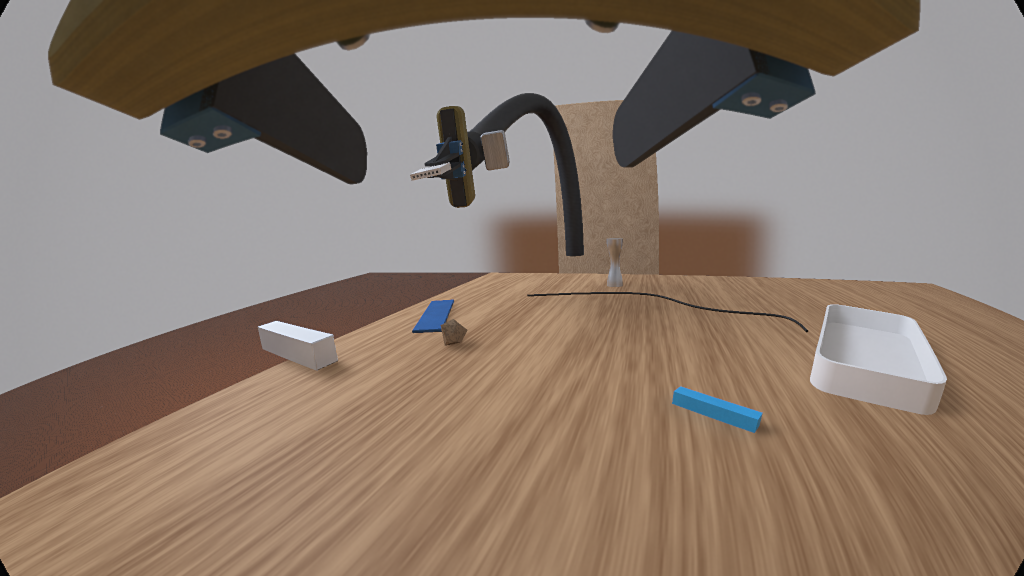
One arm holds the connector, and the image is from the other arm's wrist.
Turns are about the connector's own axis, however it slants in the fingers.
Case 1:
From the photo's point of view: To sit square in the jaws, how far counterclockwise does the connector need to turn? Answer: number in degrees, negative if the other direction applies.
-5
